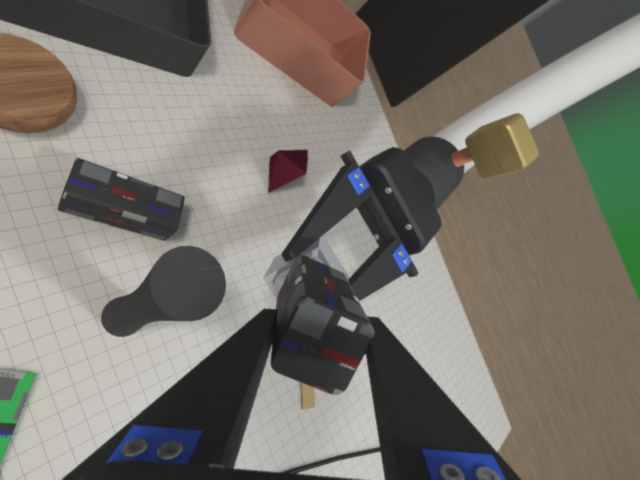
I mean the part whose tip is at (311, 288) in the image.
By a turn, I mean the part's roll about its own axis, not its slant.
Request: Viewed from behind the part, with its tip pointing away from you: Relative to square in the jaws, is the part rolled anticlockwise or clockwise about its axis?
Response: Clockwise
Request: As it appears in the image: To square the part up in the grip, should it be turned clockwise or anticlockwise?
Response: Anticlockwise
